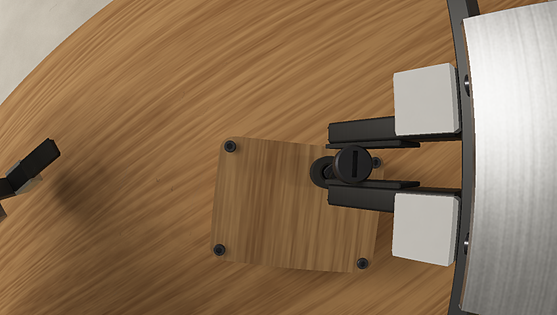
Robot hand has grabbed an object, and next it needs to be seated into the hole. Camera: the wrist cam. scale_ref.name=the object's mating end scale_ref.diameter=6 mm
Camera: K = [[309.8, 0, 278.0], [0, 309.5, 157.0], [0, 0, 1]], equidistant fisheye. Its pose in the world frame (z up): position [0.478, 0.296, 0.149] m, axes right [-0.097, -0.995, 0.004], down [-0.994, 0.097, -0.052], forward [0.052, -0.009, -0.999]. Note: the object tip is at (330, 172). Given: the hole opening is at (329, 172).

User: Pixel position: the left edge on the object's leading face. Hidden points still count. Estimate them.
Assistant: (324, 172)

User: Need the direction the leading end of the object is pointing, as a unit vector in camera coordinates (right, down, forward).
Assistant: [0.00, 0.10, 0.99]

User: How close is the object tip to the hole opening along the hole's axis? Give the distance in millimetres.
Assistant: Hard to tell from nearly end-on: about 2 to 17 mm. A side view would settle it.

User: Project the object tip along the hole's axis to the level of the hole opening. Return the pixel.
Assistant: (326, 172)

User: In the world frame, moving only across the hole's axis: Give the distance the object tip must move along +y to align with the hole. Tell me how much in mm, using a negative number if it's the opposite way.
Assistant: -1.2

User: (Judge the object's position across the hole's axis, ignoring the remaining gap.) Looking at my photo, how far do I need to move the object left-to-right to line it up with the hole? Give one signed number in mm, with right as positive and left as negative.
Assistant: +1.2 mm

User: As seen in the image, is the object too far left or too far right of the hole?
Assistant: Too far left

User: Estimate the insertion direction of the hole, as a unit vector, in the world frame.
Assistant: [0.00, 0.00, -1.00]

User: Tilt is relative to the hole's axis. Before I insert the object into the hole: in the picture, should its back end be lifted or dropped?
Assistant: Dropped

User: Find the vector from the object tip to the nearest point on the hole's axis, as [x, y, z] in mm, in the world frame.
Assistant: [-0.1, -1.2, 0.0]

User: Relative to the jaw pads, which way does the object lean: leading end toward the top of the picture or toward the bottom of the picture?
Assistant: Down

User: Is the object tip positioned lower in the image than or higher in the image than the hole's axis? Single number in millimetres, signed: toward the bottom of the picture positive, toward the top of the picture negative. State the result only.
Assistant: 0.0

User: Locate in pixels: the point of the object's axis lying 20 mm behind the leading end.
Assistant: (339, 169)

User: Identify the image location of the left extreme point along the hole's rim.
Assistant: (321, 172)

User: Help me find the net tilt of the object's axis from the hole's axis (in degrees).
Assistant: 3
